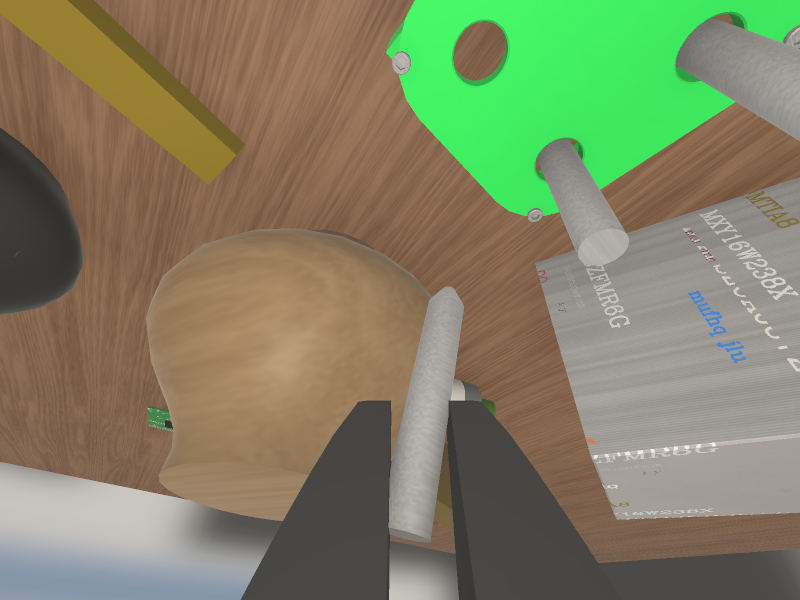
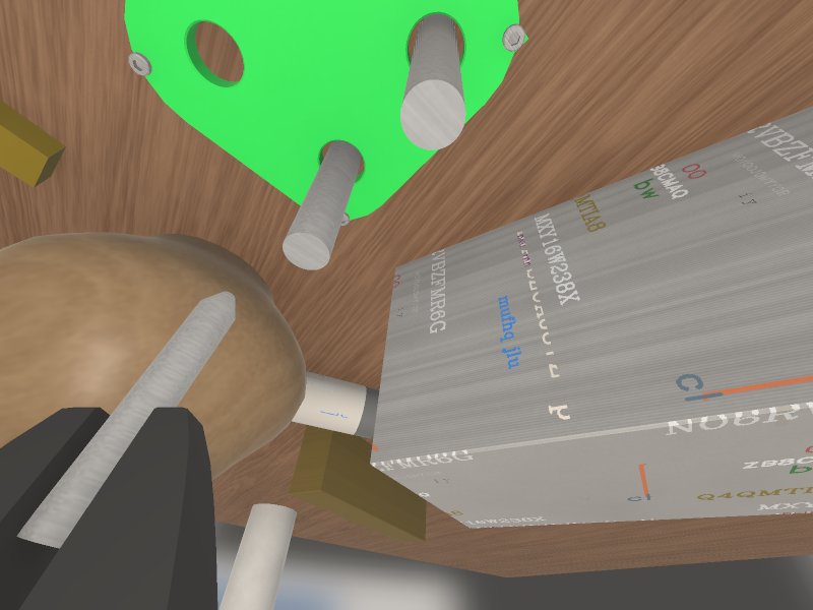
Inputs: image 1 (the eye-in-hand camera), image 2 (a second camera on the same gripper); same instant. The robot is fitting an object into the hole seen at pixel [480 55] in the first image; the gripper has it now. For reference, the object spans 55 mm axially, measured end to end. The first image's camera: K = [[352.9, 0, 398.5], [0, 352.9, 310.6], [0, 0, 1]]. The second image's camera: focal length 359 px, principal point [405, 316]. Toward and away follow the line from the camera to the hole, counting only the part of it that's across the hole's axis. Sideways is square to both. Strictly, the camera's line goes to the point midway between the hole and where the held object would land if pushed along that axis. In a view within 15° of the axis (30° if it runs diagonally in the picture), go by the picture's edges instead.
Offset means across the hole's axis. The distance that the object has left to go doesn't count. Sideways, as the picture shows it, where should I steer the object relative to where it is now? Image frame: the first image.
Further right
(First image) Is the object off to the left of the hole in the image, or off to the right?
It's off to the left.
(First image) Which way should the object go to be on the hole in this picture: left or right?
right
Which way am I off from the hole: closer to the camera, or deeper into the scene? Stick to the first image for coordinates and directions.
Deeper into the scene.
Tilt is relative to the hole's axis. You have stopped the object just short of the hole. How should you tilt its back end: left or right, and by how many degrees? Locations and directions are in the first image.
Right, 9.3°
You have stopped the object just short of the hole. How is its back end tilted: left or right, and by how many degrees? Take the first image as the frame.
Left, 9.3°
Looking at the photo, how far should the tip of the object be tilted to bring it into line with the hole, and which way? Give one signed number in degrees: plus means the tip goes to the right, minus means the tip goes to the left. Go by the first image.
-9.3°
